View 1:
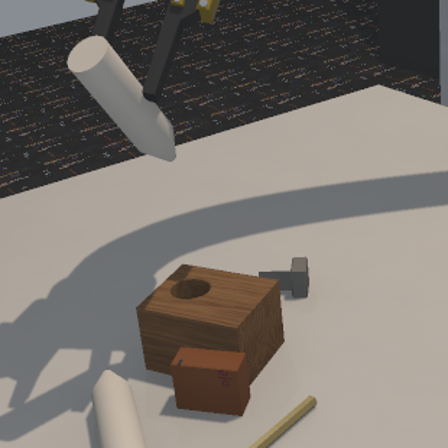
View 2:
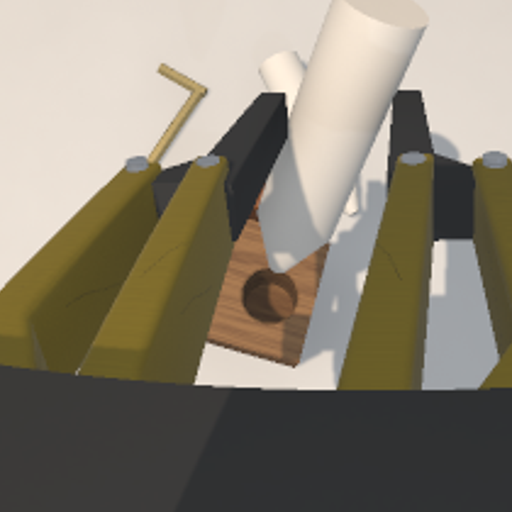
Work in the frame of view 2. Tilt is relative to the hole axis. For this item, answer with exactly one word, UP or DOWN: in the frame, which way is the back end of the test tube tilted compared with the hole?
UP
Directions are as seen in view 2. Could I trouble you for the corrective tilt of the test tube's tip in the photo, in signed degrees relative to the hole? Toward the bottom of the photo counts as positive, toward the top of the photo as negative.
-32°
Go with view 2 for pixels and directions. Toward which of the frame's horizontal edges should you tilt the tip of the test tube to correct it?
Toward the top edge
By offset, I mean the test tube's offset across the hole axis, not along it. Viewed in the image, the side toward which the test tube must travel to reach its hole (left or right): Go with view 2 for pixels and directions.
Left
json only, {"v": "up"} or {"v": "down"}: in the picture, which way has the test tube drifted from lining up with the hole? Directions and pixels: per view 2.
{"v": "down"}
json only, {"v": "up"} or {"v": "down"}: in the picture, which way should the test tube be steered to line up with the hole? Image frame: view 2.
{"v": "up"}
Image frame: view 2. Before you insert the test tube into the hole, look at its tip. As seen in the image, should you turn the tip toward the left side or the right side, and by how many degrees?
The right side, 12 degrees
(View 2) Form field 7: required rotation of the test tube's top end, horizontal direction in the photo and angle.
Left, 12°
